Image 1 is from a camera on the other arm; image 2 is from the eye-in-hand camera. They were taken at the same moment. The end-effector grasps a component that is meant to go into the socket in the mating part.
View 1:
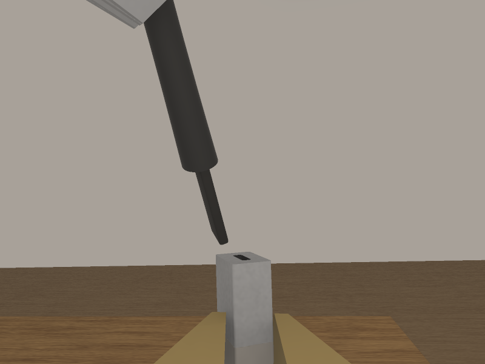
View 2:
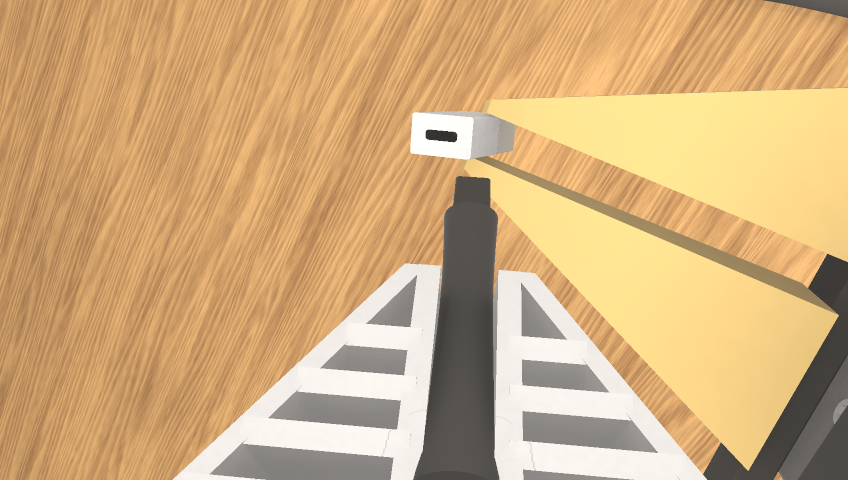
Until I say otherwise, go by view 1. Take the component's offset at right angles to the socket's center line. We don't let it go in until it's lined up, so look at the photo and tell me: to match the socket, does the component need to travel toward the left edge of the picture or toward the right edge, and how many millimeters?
Toward the right edge, 4 mm
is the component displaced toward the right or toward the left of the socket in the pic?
toward the left
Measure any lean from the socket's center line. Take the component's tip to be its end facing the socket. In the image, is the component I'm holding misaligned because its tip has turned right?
Yes
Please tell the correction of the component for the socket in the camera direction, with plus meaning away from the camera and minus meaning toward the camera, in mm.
+10 mm
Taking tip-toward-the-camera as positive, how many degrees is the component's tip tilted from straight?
-25 degrees
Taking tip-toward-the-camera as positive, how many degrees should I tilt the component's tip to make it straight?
25 degrees
